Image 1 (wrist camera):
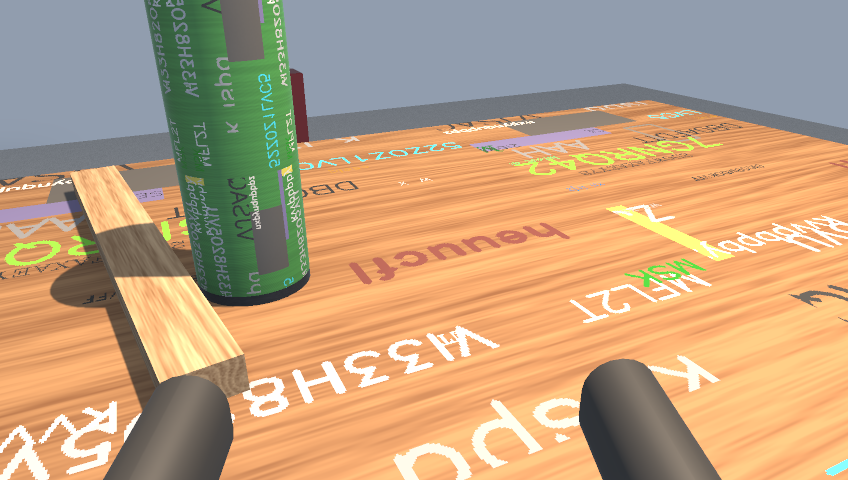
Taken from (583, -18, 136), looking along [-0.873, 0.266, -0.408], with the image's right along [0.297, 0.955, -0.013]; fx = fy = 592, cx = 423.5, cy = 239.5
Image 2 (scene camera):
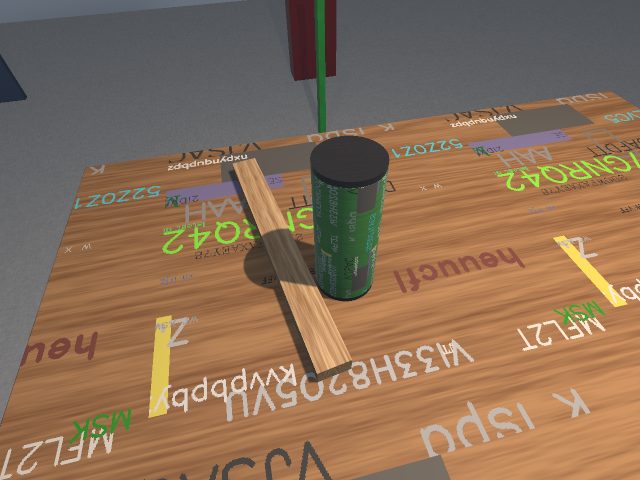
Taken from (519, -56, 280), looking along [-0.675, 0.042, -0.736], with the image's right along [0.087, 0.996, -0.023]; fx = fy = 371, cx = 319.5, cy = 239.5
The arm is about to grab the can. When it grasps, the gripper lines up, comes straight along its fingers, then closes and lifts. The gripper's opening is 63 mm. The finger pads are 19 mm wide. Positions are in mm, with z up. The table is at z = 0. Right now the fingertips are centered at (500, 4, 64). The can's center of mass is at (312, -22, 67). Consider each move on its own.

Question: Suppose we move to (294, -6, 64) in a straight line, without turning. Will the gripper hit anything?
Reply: Yes.

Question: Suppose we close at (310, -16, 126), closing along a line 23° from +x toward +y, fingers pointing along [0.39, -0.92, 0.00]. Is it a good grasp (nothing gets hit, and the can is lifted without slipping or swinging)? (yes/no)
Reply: yes

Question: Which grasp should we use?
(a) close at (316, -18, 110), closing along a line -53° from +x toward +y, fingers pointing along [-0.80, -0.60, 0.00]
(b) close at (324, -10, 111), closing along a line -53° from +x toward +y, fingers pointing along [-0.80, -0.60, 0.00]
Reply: (a)
